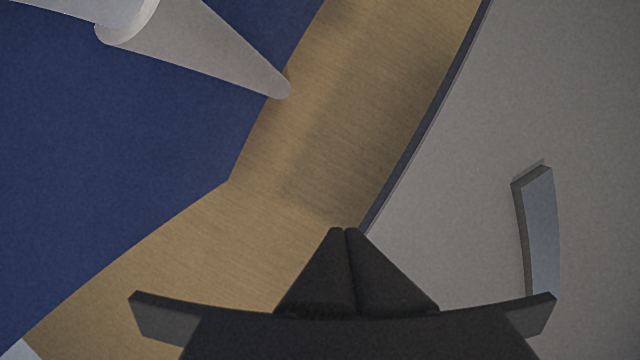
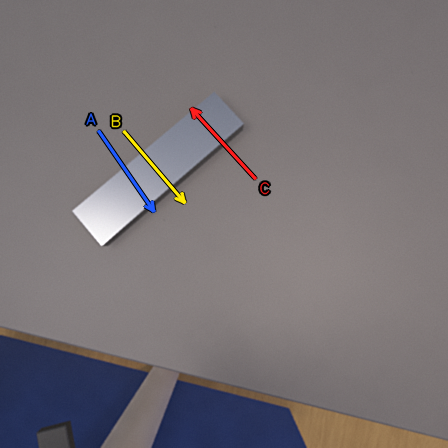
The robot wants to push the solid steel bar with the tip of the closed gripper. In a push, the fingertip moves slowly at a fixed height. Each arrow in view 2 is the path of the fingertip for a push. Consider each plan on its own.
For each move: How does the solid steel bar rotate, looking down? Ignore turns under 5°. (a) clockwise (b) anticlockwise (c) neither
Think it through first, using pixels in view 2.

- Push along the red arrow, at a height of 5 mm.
Center of mass: [161, 169]
Path: [255, 178] to [191, 109]
Looking along the push, its line passes 65 mm right of the center of mass.
Pushing on the right turns it counterclockwise.
Answer: b

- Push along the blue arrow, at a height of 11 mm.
Center of mass: [161, 169]
Path: [98, 131] to [153, 210]
Looking along the push, its line passes 30 mm right of the center of mass.
Pushing on the right turns it counterclockwise.
Answer: b
